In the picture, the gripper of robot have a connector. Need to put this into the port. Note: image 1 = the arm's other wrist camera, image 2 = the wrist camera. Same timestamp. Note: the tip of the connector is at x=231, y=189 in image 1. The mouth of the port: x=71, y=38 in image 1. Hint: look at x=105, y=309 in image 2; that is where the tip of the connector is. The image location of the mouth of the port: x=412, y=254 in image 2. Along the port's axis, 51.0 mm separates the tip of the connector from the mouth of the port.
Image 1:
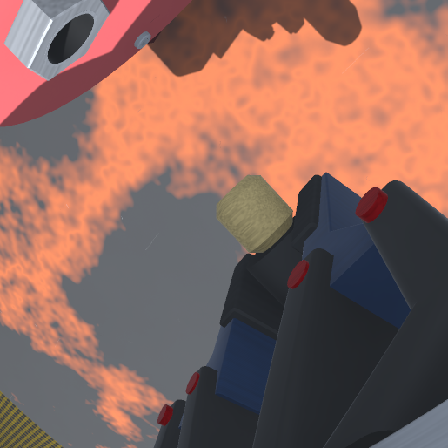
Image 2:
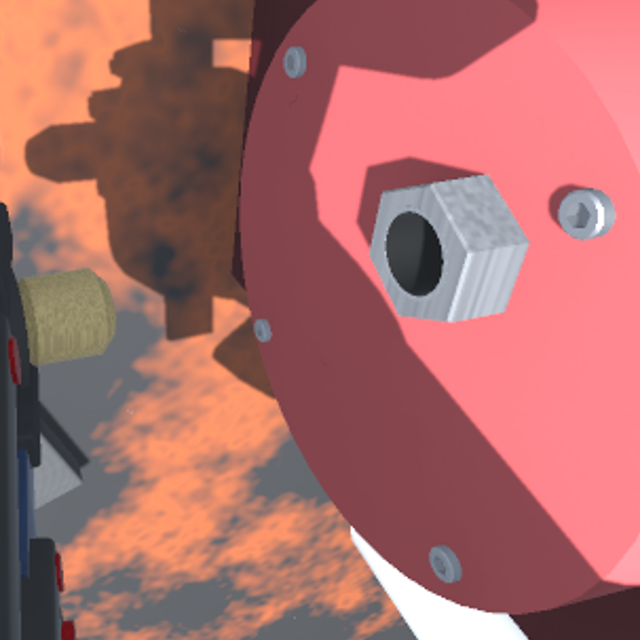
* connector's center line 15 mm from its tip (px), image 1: x=280, y=241
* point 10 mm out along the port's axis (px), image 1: x=98, y=65
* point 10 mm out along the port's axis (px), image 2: x=355, y=264
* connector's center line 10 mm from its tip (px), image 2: x=41, y=319
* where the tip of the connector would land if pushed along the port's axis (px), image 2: x=413, y=253
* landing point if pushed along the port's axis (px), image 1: x=70, y=39

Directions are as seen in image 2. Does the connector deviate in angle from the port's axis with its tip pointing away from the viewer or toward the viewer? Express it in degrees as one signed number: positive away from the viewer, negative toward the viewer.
5

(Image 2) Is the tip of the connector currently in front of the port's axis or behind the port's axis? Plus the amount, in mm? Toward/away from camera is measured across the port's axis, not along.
in front, 0.3 mm

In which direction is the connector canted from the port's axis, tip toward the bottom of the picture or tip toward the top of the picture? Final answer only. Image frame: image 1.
up
